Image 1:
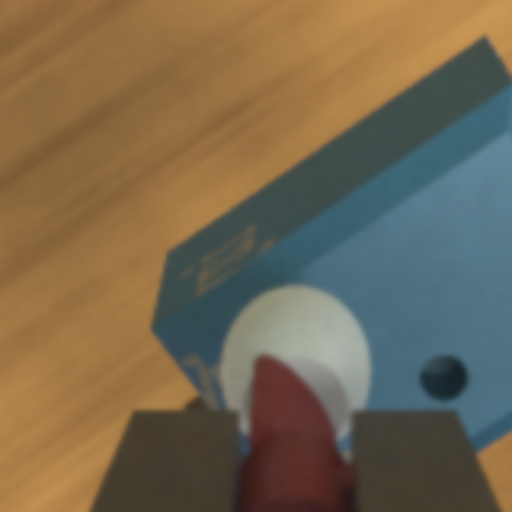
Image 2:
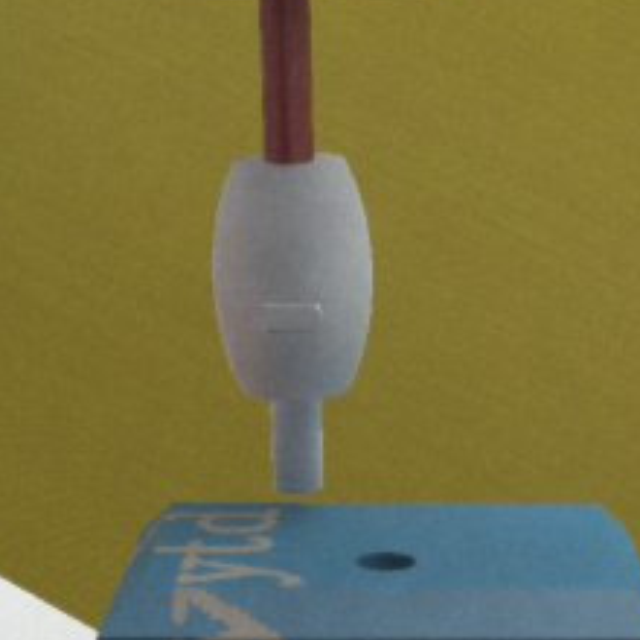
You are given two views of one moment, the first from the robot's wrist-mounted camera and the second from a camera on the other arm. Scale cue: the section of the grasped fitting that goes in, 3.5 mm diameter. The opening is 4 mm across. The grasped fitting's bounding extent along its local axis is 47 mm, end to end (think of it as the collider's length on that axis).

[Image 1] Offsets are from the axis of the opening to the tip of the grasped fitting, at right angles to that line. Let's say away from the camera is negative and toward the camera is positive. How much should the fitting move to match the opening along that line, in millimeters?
-8 mm

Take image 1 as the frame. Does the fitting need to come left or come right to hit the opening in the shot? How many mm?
Right, 11 mm

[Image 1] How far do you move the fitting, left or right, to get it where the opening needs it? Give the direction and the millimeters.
11 mm right

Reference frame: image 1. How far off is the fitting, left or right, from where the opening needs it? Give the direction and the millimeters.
11 mm left
